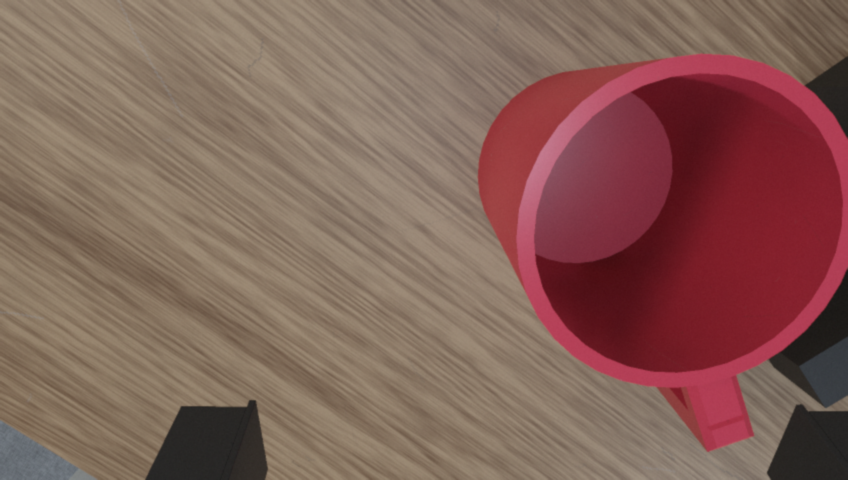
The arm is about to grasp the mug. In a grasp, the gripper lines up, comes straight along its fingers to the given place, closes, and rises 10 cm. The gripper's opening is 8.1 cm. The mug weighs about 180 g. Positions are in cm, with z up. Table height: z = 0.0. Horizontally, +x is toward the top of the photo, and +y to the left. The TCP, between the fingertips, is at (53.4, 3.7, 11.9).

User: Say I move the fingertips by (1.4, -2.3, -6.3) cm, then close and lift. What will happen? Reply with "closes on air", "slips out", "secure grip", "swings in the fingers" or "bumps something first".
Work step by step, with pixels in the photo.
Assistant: Open fingertips: (414, 244) and (731, 246)
Their height above the table: 5.6 cm
Way in: a finger hits the mug at (799, 329).
Answer: bumps something first

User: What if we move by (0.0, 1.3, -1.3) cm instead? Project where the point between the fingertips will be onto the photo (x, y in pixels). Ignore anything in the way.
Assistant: (439, 395)
